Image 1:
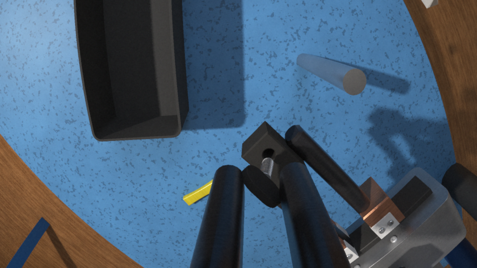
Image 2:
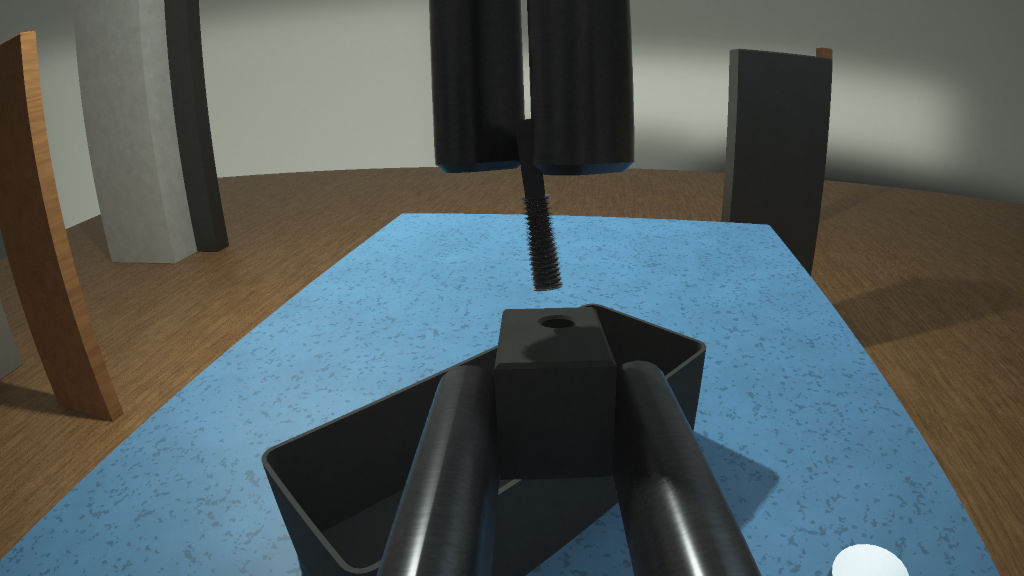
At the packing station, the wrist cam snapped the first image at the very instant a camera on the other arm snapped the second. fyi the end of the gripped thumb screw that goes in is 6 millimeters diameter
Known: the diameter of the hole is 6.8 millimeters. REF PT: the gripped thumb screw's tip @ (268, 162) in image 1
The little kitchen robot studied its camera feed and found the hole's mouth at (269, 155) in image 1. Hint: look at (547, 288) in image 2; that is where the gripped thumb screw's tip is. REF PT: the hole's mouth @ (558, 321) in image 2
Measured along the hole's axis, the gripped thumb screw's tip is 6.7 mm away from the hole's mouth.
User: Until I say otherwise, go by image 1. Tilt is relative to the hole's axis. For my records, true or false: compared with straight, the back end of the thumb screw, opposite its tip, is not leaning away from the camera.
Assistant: True

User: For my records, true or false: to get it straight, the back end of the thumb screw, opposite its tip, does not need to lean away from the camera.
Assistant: False

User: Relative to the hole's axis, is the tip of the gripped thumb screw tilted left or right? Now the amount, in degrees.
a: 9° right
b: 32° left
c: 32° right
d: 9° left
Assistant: a

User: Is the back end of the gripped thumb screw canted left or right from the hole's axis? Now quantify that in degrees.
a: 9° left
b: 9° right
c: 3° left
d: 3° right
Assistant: a

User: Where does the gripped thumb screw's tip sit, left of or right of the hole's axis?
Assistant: left

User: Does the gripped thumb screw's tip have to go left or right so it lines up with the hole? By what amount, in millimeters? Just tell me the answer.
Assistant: right, 1.4 mm

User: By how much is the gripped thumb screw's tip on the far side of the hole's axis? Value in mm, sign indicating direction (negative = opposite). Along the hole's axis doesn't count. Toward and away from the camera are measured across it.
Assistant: 1.3

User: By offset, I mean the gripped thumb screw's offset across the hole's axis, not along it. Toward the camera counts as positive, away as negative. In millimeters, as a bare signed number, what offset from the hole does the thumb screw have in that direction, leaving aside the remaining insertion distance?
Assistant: -1.3
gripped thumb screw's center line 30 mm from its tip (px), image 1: (260, 192)
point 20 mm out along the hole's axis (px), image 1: (272, 171)
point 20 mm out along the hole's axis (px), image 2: (556, 219)
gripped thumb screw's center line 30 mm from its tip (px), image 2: (526, 132)
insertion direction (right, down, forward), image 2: [0.03, 0.96, 0.27]
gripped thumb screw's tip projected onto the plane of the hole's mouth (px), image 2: (548, 322)
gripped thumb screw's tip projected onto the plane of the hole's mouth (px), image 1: (267, 157)

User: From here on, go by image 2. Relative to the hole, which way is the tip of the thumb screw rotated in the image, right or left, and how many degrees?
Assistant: Right, 7 degrees

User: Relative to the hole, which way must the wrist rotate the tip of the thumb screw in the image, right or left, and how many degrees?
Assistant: Left, 7 degrees
